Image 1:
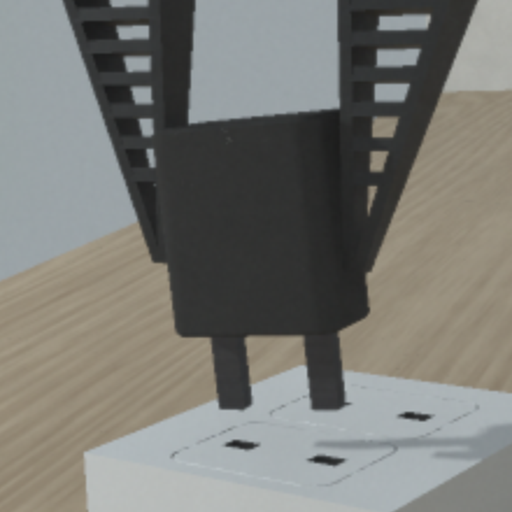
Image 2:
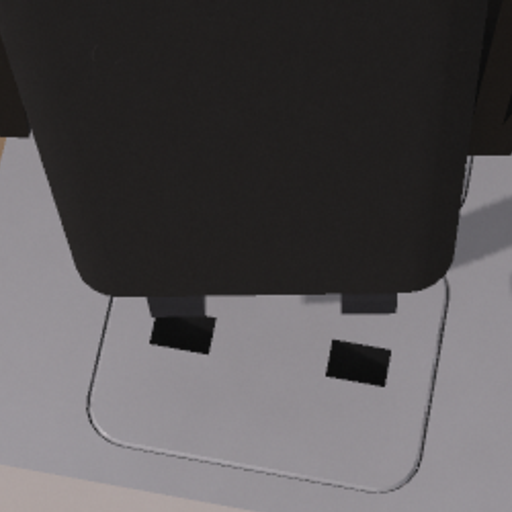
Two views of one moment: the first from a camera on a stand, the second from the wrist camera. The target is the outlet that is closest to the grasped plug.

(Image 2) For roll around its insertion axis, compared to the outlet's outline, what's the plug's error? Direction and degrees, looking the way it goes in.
Counterclockwise 9.3°

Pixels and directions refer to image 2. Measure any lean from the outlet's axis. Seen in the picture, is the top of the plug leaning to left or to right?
left
